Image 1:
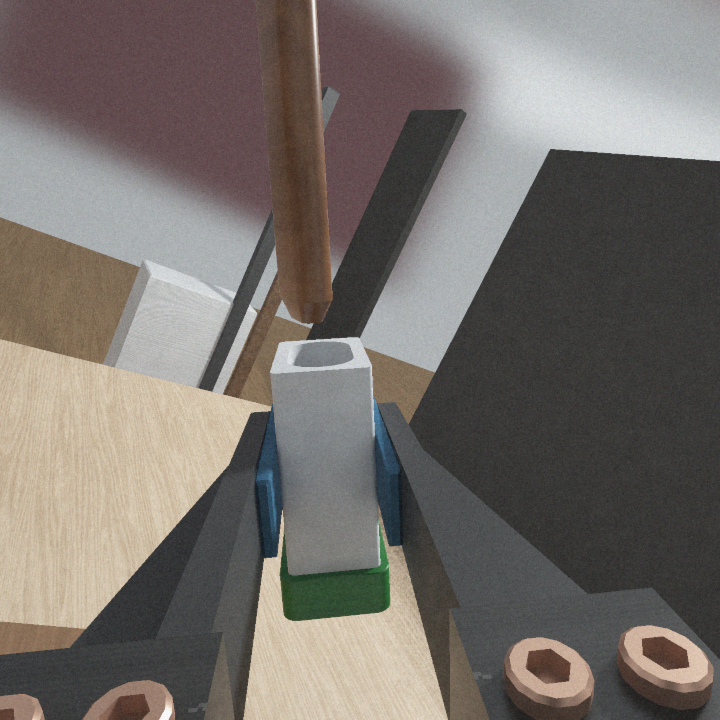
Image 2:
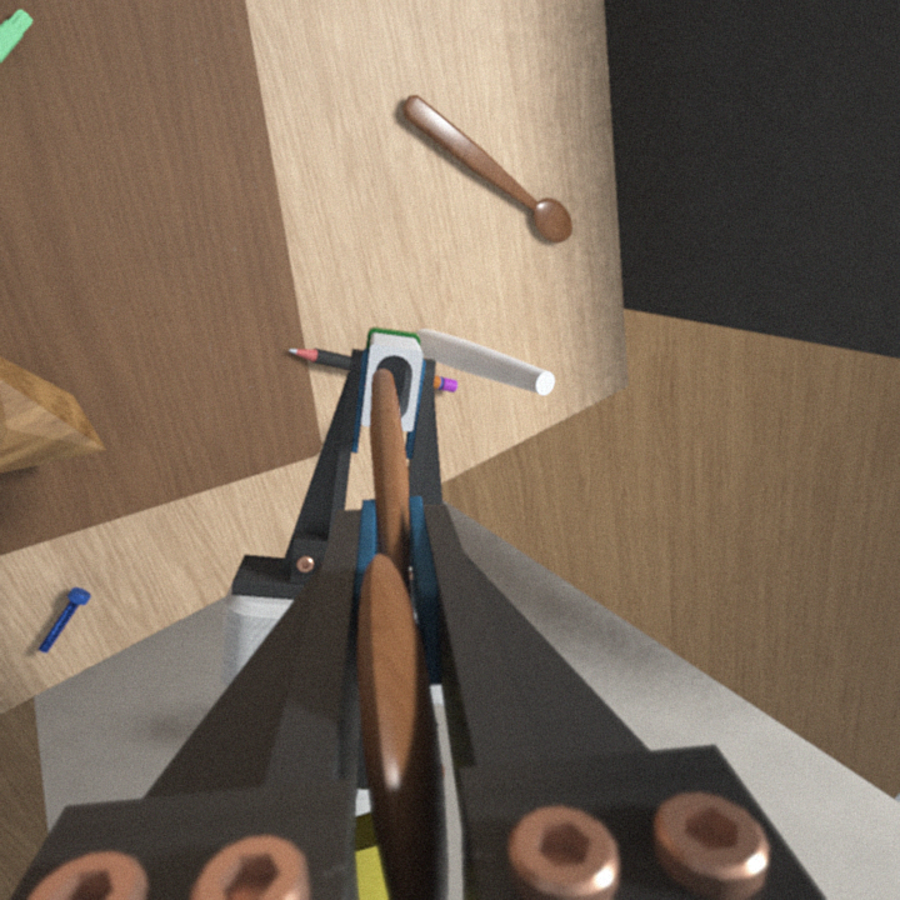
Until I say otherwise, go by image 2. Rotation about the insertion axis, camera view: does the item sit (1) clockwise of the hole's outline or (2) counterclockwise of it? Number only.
2

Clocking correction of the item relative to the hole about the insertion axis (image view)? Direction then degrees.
CW 19 deg

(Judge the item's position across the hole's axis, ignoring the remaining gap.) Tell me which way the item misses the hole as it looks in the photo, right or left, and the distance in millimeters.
Left, 2.0 millimeters

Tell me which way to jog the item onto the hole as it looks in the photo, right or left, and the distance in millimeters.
Right, 2.0 millimeters

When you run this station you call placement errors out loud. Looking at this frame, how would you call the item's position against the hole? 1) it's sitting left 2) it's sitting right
1

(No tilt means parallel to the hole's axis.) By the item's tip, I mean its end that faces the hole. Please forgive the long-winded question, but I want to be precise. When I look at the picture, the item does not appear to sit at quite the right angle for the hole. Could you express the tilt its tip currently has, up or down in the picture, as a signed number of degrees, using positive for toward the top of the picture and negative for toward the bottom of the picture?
+2°

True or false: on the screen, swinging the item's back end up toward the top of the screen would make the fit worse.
False

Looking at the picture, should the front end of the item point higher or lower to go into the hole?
lower

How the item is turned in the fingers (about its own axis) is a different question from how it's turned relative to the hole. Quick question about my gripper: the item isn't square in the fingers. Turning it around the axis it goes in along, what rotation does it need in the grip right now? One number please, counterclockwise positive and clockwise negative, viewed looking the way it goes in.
-9°

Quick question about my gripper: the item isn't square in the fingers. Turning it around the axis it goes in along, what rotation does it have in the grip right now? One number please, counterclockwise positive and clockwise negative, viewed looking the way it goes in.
9°

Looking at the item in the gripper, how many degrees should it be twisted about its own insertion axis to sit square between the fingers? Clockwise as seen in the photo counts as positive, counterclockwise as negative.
9°
